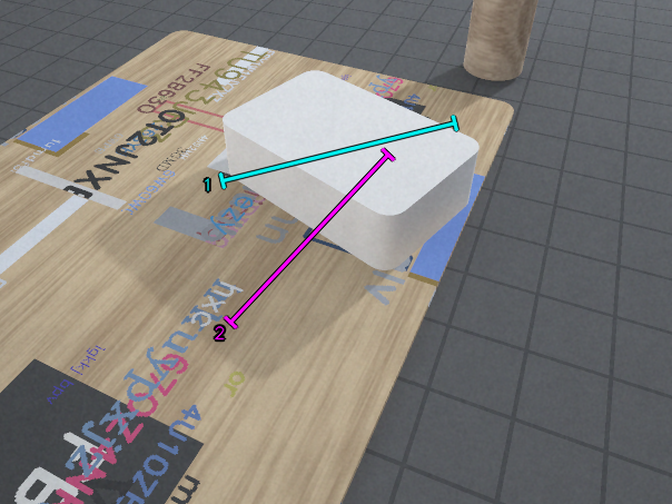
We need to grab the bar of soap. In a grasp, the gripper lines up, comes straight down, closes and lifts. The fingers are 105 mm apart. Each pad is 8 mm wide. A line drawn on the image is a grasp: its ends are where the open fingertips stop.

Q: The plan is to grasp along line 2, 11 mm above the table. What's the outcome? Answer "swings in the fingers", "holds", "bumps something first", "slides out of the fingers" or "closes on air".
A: bumps something first
